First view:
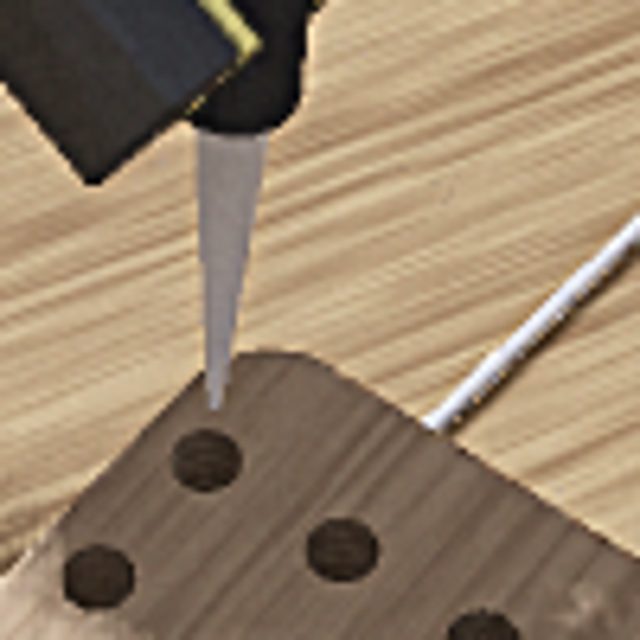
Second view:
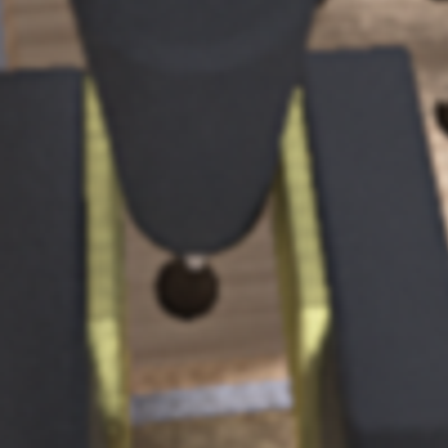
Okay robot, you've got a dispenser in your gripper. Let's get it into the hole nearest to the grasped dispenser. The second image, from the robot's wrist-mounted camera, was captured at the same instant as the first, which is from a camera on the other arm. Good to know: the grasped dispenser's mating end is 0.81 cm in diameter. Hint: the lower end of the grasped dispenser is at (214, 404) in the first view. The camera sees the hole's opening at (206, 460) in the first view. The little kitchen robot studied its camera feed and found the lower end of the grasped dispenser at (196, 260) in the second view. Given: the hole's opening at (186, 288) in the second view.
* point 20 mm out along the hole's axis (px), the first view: (201, 361)
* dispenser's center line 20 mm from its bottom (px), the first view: (221, 287)
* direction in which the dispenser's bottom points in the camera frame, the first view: [-0.06, 0.63, 0.77]
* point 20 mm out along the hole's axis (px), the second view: (202, 267)
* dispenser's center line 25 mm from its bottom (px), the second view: (195, 227)
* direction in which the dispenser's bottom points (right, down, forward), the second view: [0.03, 0.23, 0.97]
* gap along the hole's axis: 13.4 mm
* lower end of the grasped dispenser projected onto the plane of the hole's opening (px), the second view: (186, 274)
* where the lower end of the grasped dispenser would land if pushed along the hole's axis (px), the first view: (217, 468)
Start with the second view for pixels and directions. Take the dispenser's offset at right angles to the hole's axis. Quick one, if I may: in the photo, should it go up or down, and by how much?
Down, 1.7 mm
